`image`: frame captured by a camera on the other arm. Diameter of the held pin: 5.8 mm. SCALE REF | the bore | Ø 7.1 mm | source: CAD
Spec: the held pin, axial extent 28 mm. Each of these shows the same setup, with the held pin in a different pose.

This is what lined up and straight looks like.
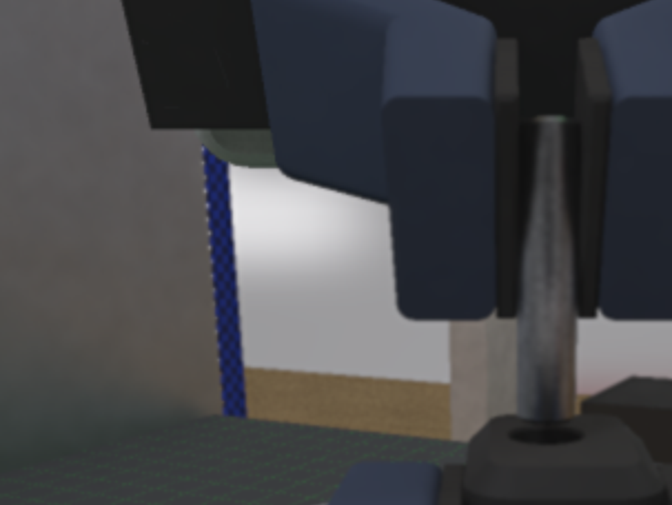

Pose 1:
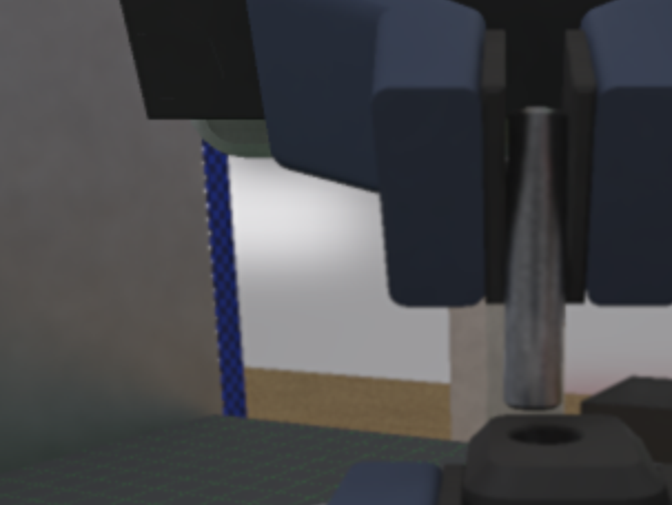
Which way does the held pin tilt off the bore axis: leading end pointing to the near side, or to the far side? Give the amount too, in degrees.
near side, 2°
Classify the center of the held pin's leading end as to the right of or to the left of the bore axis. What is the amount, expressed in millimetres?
left, 1.4 mm
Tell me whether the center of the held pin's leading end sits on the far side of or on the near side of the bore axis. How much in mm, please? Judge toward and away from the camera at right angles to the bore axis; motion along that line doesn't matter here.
far side, 1.6 mm

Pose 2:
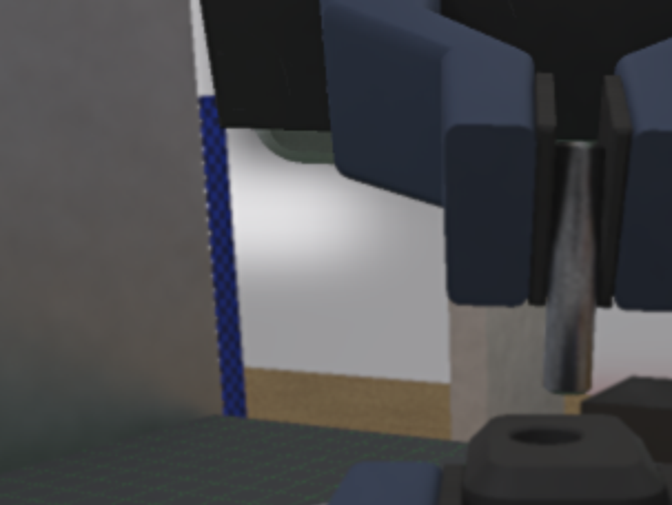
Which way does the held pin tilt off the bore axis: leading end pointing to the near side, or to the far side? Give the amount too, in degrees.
far side, 1°
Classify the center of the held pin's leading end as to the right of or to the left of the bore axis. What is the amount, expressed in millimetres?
right, 2.2 mm
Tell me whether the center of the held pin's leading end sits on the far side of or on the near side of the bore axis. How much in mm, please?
far side, 20.1 mm

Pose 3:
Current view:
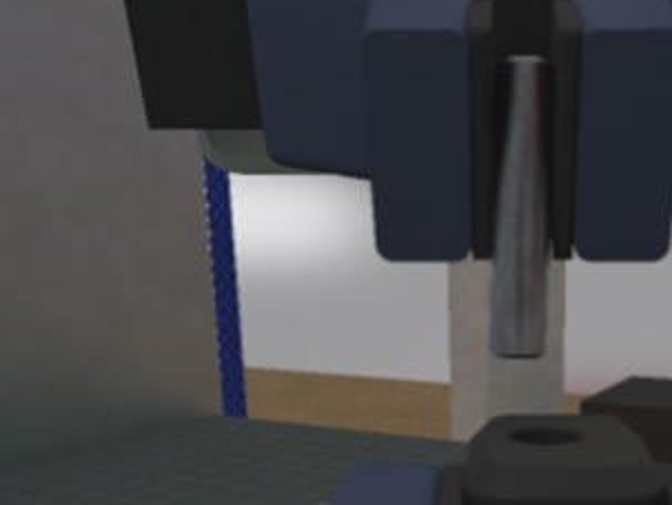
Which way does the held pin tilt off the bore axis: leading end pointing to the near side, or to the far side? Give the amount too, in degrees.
near side, 3°
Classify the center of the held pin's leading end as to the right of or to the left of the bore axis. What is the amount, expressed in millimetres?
left, 2.9 mm
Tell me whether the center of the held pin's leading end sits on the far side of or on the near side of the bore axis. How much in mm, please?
far side, 3.9 mm
